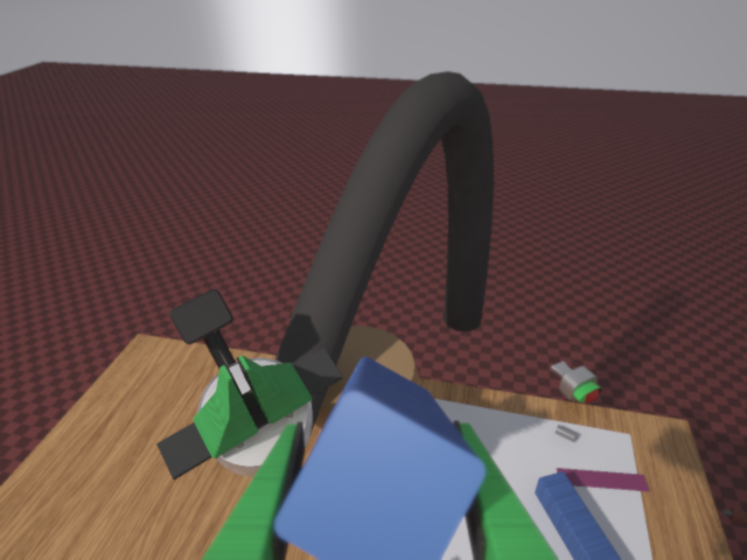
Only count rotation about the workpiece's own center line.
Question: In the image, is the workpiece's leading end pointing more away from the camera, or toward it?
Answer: away
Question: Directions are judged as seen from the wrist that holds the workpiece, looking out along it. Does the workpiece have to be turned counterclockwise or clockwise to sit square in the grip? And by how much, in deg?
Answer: 29 deg counterclockwise
